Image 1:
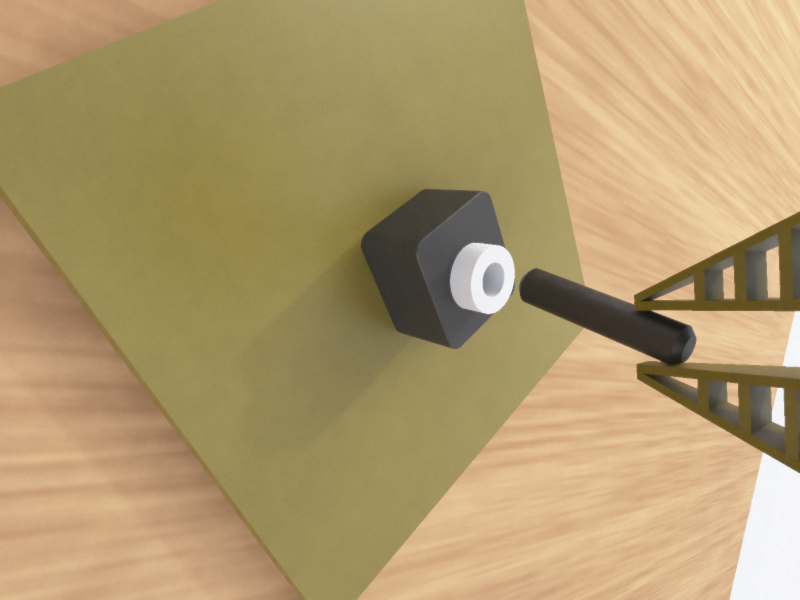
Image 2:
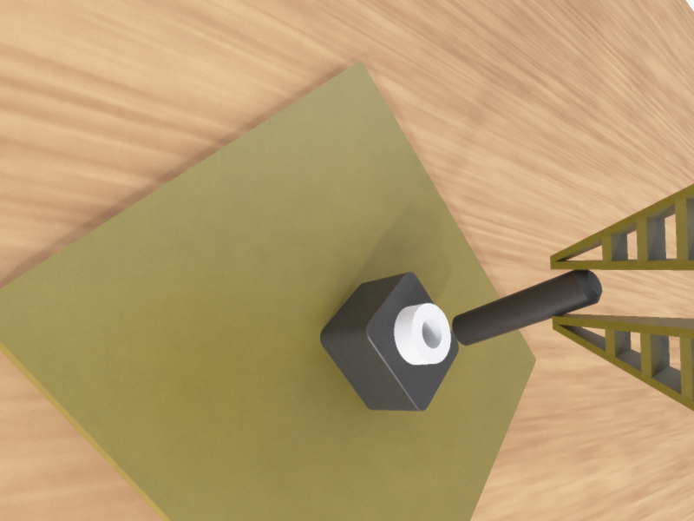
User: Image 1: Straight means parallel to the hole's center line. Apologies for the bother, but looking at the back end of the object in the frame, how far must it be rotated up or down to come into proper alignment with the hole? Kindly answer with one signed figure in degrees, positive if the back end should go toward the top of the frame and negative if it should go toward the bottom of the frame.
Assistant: +10.5°
